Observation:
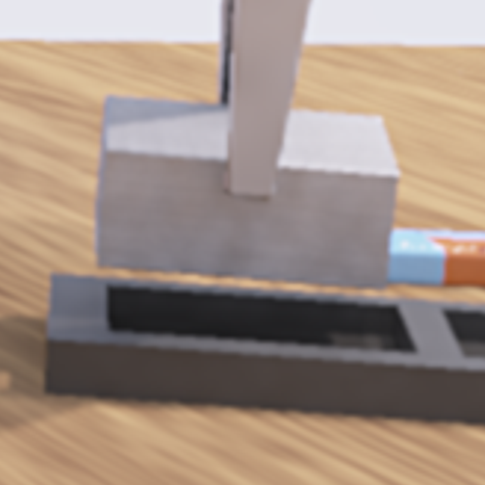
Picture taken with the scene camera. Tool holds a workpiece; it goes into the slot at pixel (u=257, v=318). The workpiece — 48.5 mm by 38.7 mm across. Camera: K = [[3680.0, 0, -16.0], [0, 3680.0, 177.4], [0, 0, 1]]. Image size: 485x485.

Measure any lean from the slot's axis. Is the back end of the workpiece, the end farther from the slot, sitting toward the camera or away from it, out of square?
Toward the camera
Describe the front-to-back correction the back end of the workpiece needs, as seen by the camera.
Leaning away from the camera
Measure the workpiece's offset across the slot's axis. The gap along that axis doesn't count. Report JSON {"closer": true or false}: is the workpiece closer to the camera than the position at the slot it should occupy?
{"closer": false}
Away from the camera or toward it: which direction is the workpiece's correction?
Toward the camera.
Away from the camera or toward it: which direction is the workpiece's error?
Away from the camera.
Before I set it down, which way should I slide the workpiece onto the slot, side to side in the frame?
Right
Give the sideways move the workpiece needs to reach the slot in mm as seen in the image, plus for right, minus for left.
+4.5 mm
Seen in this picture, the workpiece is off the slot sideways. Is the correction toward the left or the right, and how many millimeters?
Toward the right, 4.5 mm
